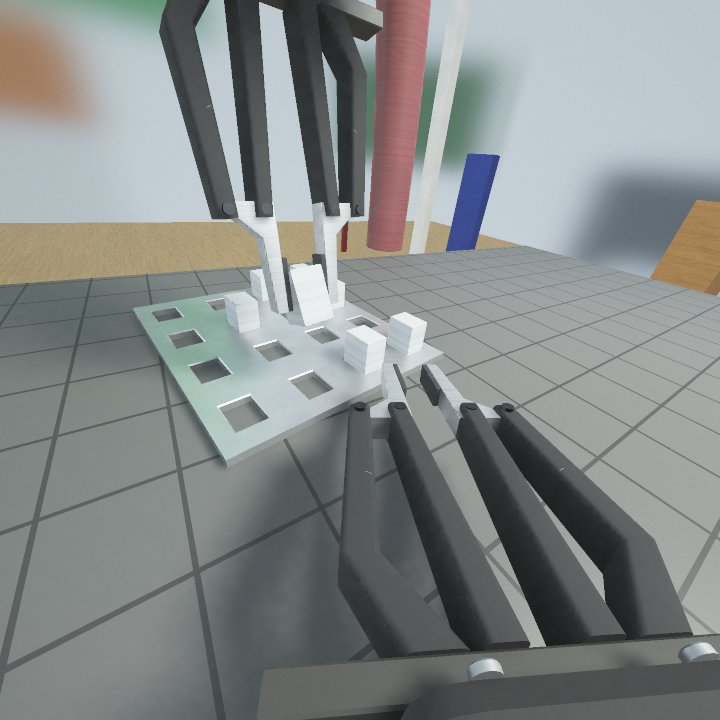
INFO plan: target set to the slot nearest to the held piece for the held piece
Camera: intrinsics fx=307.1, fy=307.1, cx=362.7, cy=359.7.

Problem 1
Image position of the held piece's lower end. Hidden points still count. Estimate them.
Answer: (311, 321)
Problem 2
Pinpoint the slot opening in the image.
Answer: (311, 383)
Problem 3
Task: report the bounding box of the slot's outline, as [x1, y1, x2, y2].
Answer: [289, 370, 334, 398]
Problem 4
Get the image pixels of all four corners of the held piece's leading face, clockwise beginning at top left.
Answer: (290, 324), (315, 317), (332, 318), (306, 326)
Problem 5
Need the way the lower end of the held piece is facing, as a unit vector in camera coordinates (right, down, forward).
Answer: [0.21, 0.93, 0.30]
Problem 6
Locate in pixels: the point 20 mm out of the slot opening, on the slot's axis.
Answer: (311, 355)
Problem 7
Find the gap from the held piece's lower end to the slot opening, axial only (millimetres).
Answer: 40.6
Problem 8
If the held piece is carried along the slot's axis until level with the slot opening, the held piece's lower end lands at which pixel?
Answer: (311, 383)
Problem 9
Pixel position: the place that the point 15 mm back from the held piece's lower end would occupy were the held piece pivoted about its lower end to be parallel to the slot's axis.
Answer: (310, 294)
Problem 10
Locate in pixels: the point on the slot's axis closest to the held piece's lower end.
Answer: (311, 321)
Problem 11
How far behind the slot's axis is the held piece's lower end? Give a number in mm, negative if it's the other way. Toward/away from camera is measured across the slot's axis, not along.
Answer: 0.0
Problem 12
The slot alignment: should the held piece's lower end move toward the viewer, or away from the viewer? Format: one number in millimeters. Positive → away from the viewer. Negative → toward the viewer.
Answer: 0.0
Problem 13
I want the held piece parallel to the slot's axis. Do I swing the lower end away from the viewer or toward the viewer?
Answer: Away
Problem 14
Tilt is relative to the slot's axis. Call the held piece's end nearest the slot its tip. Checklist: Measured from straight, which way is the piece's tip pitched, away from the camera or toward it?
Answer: The tip is pitched 17° toward the camera.
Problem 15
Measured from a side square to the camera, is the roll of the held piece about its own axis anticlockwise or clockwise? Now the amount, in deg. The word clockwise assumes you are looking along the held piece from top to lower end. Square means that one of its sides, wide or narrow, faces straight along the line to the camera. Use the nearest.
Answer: 24° anticlockwise
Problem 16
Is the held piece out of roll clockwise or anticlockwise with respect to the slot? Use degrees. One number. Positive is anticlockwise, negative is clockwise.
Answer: -6
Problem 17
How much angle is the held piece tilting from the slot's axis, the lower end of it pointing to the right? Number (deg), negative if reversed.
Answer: 15
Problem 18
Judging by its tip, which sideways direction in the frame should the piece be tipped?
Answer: Left
